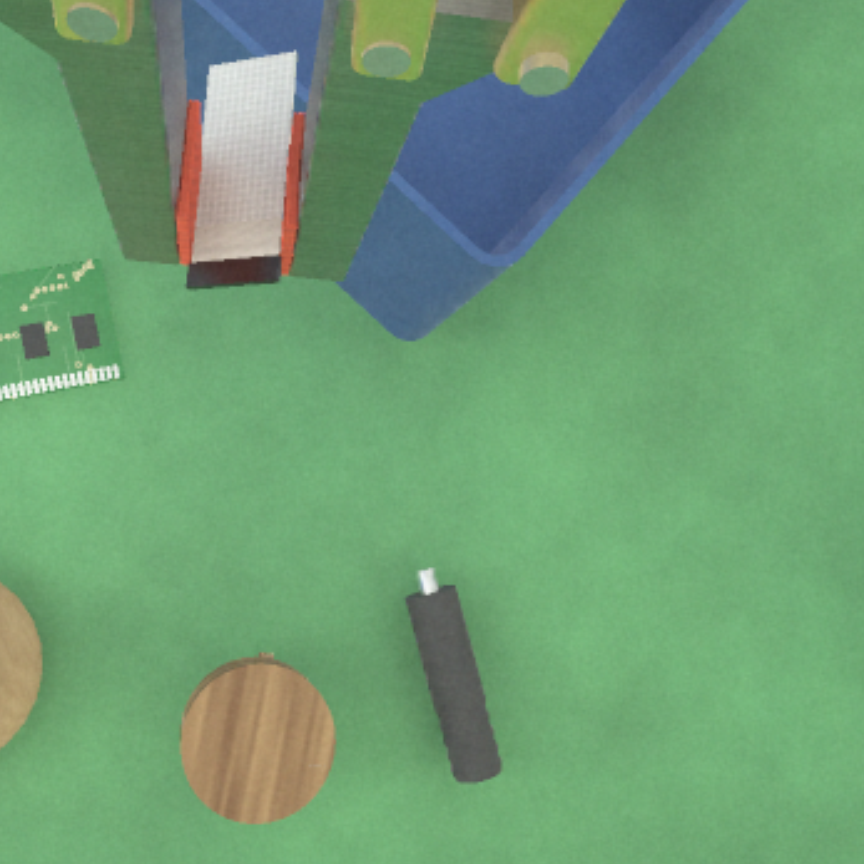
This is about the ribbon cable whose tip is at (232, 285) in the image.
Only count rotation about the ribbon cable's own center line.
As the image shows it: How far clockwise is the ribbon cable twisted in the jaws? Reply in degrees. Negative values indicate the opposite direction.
-25

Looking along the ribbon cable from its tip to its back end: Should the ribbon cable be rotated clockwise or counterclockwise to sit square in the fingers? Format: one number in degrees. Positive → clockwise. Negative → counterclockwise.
25

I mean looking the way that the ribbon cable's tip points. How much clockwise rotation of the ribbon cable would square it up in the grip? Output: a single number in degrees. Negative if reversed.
-25
